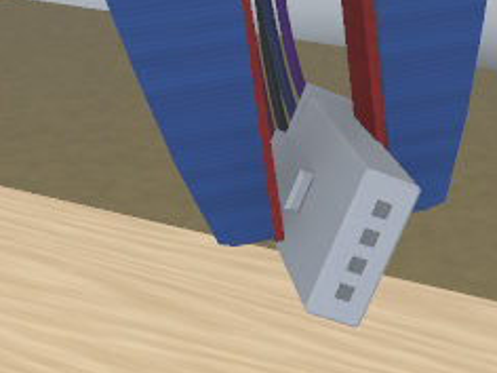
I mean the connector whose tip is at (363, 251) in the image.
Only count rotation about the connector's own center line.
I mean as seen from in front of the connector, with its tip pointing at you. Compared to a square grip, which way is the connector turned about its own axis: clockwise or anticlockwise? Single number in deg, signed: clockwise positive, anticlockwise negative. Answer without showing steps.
30.1

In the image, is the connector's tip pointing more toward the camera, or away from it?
toward
